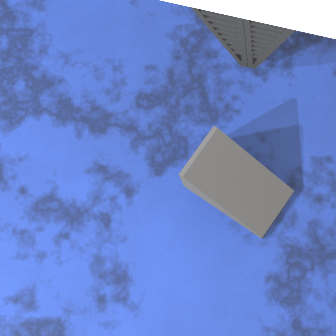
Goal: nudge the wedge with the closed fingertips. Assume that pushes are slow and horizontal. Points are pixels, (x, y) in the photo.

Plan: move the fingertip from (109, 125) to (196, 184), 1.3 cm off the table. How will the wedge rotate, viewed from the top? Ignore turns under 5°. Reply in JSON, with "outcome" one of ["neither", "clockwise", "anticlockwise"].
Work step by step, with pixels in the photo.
In the photo, it goes mostly right.
The center of mass is at (228, 178).
The push's line passes below the center of mass.
Pushing right, below the center of mass, turns it counterclockwise.
Answer: {"outcome": "anticlockwise"}
